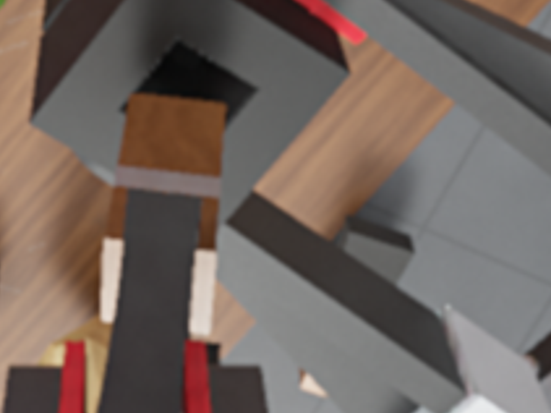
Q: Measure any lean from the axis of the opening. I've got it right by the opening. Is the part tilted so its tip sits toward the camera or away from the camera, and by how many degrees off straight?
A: Tip toward the camera, 5°
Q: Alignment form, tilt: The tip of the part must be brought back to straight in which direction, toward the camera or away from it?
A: The tip must be brought back 5° away from the camera.
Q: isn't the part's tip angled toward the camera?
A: yes
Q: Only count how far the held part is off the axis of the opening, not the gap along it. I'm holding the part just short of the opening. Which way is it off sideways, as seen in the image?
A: Left.
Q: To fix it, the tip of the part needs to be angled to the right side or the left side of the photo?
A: It needs to be angled to the left side.
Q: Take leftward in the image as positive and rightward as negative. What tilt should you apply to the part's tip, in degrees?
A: 7°
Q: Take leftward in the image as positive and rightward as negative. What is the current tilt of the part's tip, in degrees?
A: -7°
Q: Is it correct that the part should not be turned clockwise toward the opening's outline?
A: No
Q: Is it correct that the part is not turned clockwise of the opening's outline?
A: Yes
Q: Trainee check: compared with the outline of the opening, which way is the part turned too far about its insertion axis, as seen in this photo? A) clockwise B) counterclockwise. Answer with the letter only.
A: B
